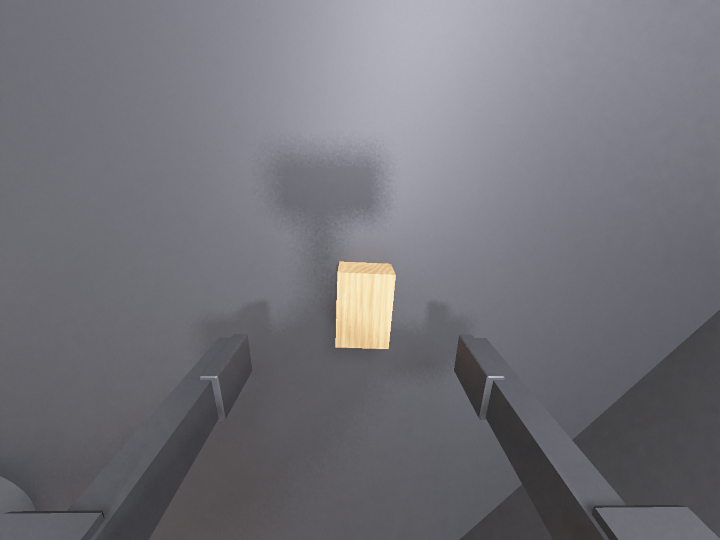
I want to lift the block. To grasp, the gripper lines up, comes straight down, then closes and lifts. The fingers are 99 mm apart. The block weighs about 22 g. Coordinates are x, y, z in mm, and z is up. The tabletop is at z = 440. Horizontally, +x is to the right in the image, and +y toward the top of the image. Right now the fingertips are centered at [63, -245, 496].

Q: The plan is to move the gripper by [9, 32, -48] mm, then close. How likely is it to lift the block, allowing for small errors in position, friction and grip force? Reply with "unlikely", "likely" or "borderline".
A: likely

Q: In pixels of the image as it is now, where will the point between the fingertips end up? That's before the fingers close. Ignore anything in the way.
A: [368, 260]

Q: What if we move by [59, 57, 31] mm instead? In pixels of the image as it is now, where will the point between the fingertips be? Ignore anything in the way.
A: [541, 254]

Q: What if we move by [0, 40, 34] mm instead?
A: [352, 308]
